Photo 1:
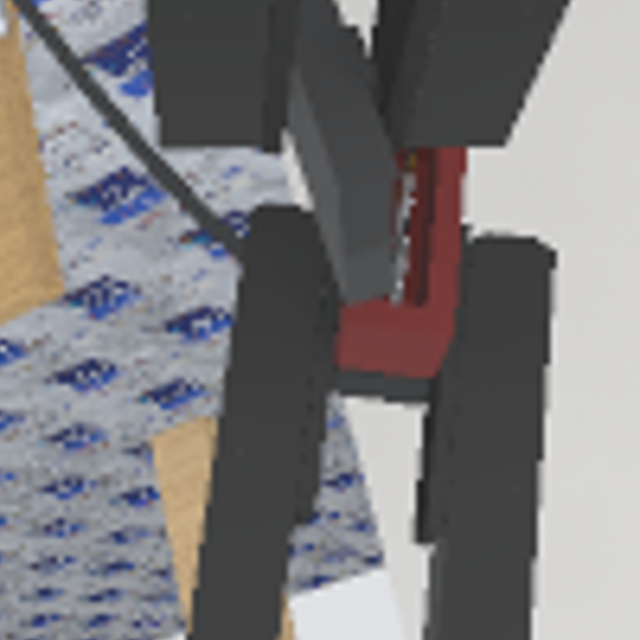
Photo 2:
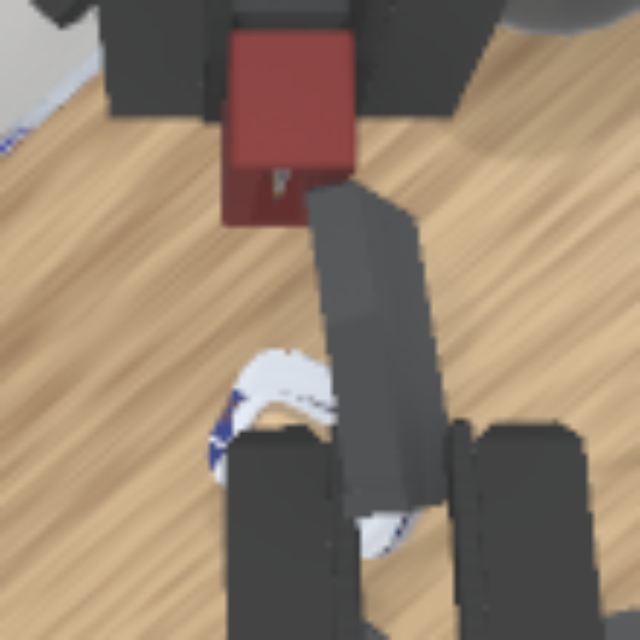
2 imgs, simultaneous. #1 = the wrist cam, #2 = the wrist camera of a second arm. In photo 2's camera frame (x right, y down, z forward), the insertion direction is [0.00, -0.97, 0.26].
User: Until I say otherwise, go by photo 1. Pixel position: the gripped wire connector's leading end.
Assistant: (336, 206)

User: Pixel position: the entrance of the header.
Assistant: (409, 204)

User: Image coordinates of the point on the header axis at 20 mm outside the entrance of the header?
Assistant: (435, 112)

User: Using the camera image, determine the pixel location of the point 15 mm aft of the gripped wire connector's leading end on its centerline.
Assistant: (332, 138)

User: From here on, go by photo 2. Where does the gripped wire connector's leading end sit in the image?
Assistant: (363, 202)

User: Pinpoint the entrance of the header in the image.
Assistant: (282, 198)

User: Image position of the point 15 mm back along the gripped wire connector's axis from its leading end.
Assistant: (386, 356)

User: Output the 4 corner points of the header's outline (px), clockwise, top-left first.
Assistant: (262, 172), (322, 172), (299, 220), (249, 220)

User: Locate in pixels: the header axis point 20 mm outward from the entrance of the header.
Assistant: (286, 403)

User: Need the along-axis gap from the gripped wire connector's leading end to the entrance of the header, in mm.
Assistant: 0.8

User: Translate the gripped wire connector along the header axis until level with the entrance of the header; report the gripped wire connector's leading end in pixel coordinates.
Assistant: (363, 194)

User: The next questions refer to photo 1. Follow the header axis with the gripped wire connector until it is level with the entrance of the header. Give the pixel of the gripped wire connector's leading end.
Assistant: (335, 209)

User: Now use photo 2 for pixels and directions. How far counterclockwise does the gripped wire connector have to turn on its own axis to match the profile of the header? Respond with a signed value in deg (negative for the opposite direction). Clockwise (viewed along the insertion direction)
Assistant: -23

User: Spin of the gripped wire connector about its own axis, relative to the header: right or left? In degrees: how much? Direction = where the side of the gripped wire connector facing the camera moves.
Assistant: 23 deg left

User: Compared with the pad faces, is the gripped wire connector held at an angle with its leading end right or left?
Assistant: Left

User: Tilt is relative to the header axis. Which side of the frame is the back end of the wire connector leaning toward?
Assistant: Right

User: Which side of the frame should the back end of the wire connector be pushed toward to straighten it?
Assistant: Left

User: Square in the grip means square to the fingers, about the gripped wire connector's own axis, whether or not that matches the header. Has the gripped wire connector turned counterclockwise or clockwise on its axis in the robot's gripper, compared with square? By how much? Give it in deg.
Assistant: 14 deg counterclockwise

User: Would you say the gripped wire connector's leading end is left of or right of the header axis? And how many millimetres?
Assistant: 8.0 mm right

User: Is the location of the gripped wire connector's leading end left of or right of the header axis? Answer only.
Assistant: Right

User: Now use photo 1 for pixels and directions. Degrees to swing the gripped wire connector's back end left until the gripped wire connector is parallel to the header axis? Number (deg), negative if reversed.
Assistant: -6

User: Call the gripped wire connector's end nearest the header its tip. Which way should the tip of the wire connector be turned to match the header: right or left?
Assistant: Left
